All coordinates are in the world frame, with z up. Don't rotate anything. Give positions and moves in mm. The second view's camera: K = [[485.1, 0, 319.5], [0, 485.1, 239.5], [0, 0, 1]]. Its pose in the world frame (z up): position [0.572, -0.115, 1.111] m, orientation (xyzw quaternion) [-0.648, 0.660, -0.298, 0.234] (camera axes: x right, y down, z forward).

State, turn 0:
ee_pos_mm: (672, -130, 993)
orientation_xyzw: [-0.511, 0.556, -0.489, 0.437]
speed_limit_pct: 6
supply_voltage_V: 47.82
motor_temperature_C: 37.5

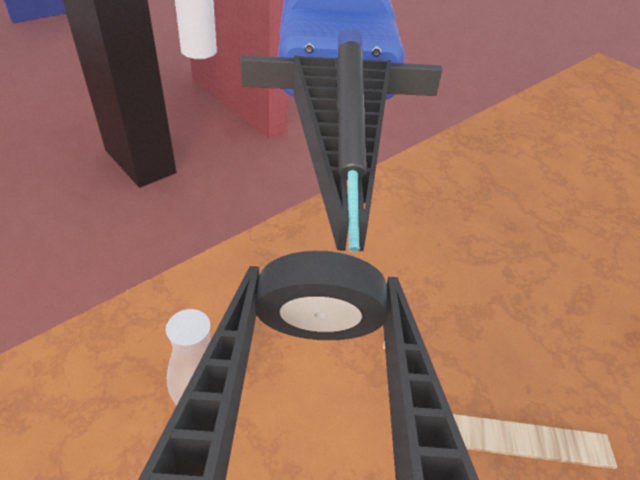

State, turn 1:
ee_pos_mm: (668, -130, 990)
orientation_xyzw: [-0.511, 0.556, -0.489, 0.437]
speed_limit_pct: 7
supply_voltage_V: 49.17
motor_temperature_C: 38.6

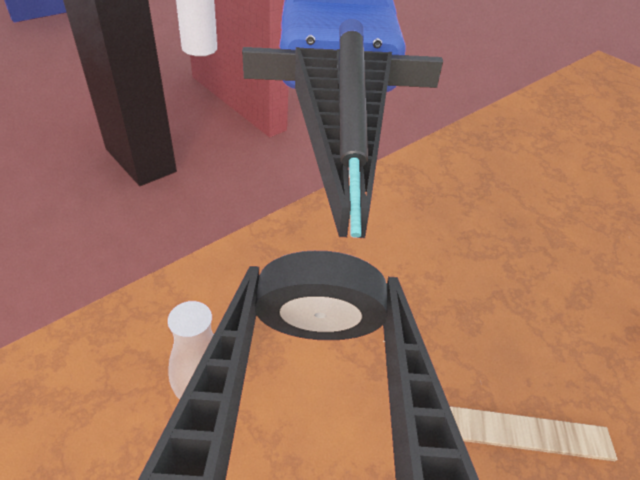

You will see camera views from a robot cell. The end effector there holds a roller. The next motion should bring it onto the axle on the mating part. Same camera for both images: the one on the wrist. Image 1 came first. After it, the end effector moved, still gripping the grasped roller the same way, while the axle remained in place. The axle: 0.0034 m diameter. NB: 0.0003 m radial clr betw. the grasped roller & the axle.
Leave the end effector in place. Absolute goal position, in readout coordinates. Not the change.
(668, -130, 990)

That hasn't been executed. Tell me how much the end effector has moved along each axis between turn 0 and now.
(-4, 0, -3)
